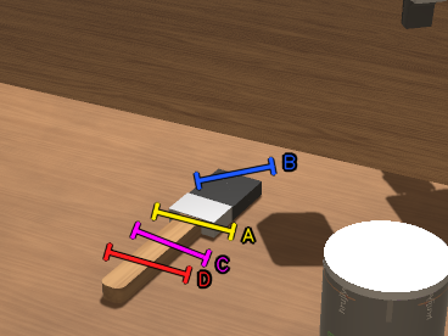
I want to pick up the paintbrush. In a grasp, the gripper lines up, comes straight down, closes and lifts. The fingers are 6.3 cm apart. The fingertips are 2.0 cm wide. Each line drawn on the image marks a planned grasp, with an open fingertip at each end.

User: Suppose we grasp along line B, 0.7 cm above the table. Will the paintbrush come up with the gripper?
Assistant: No
